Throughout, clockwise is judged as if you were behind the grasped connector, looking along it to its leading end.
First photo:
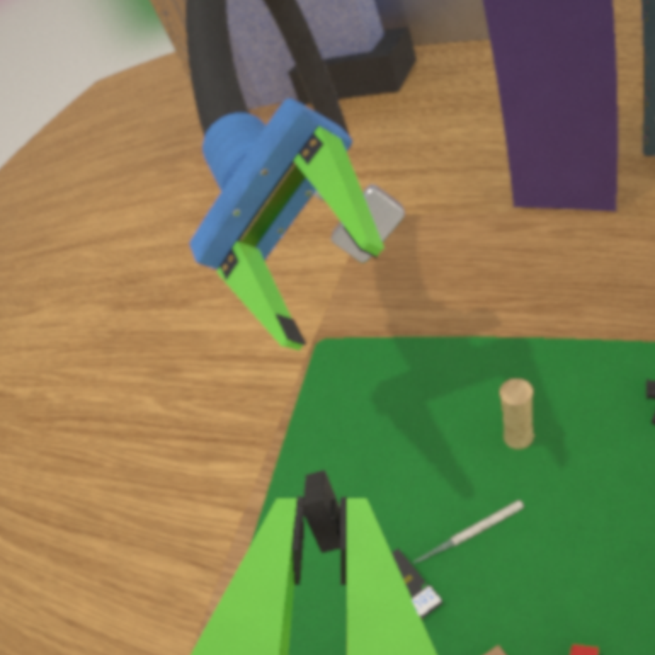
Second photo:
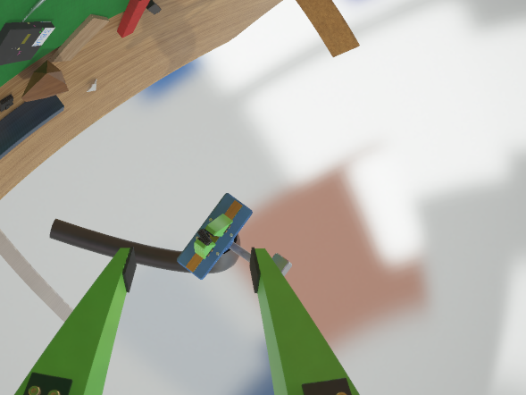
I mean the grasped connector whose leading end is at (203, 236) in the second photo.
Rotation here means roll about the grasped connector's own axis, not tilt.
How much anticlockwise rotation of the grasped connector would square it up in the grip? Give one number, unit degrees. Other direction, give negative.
-18

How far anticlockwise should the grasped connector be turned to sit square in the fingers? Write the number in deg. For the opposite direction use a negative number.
-18
